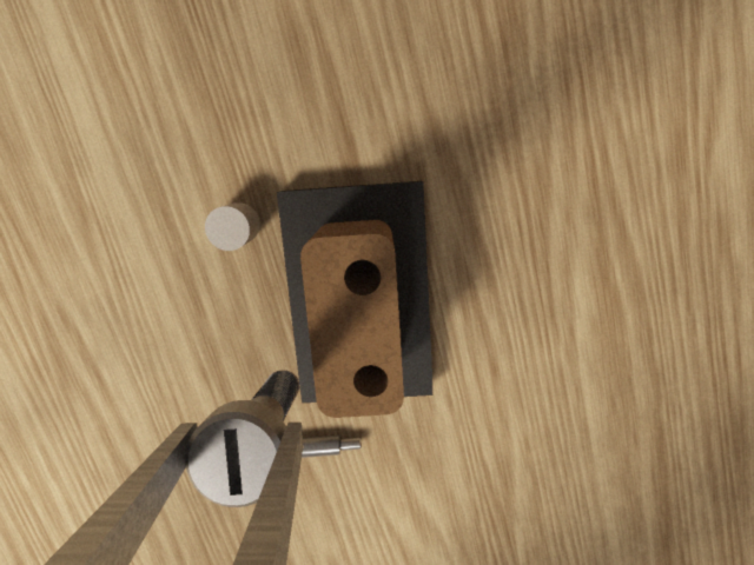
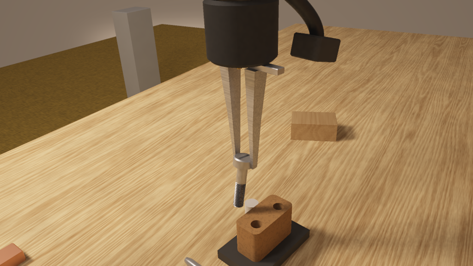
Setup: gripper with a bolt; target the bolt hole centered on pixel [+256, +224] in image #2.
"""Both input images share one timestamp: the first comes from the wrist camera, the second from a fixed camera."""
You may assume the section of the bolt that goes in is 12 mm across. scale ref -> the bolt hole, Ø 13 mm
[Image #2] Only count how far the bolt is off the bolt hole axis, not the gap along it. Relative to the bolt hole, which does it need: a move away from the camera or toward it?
toward
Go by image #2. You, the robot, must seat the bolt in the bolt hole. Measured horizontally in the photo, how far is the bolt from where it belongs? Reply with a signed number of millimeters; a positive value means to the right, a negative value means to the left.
-20 mm
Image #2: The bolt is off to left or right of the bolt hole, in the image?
Left
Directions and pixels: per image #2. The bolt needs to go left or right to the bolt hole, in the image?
Right
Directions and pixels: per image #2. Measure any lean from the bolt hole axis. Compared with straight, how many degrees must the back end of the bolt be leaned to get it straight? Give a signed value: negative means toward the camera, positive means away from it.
-6°
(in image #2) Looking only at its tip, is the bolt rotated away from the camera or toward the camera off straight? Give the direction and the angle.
Toward the camera, 6°
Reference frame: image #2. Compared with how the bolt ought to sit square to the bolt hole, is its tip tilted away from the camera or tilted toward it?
Toward it
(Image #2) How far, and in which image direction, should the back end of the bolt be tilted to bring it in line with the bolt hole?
8° to the left
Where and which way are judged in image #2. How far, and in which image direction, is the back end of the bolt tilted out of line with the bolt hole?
8° to the right
